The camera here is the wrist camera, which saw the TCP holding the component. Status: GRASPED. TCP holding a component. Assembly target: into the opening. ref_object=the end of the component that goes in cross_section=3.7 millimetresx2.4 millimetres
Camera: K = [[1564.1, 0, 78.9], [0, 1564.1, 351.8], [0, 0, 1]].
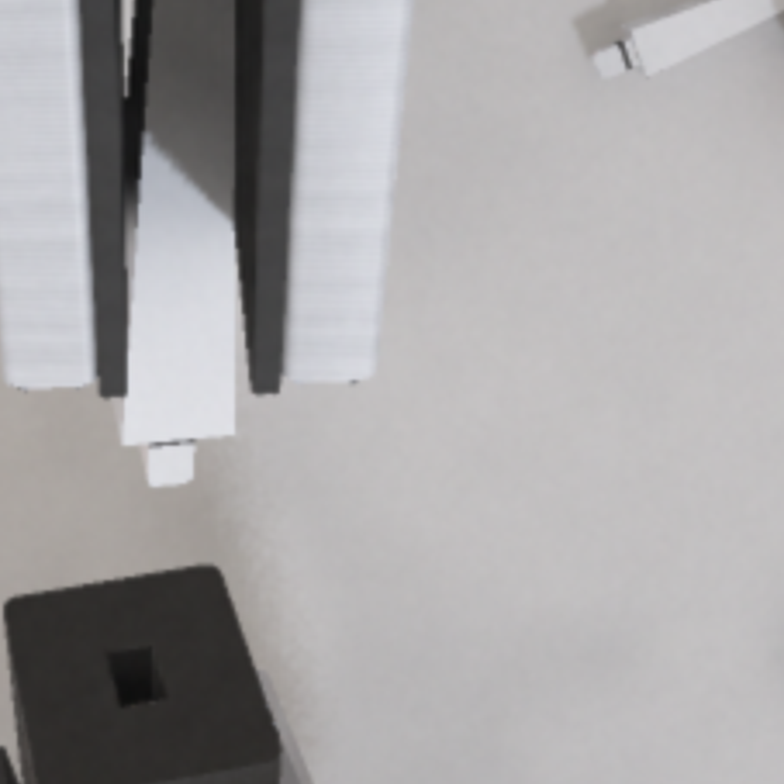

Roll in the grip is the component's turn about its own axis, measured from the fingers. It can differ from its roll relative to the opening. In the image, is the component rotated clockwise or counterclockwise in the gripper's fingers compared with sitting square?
counterclockwise
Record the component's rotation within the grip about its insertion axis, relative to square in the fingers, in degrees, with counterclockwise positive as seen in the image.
+9°
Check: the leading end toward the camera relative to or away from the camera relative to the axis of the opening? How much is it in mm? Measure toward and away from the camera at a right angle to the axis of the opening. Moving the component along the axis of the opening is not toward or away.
toward, 1.2 mm
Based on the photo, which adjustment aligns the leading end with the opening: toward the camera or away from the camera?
away
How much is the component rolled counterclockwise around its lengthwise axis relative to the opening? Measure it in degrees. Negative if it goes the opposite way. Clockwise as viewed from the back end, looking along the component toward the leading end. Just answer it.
-3
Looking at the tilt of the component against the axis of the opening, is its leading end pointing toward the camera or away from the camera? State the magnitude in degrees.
away, 2 degrees
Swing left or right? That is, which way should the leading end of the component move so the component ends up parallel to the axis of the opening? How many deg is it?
right, 2 degrees
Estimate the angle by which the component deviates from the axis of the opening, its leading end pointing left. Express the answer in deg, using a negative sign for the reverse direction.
2
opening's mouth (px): [135, 674]
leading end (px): [163, 465]
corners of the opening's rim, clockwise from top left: [106, 652], [151, 644], [166, 697], [120, 705]
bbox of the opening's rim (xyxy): [106, 644, 166, 705]
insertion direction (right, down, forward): [0.04, 0.77, 0.64]
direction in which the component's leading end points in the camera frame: [0.00, 0.75, 0.66]
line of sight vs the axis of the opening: 39 degrees
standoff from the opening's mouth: 19.0 mm
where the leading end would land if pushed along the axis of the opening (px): [166, 689]
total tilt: 3 degrees
